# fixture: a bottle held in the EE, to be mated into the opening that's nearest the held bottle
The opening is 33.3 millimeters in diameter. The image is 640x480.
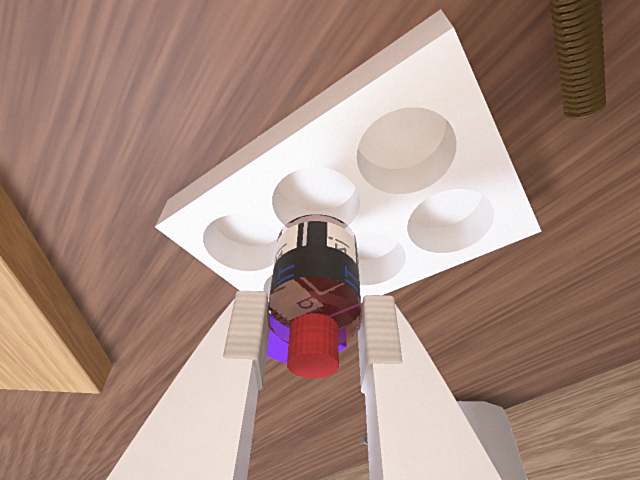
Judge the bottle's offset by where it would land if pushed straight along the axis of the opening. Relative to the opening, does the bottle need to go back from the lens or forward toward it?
Forward toward the lens, 1 mm.
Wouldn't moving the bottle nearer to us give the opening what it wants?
Yes
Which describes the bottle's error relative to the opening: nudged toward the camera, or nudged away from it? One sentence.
It's nudged away from the camera.
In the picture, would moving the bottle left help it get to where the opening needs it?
Yes
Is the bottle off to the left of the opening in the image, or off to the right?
It's off to the right.
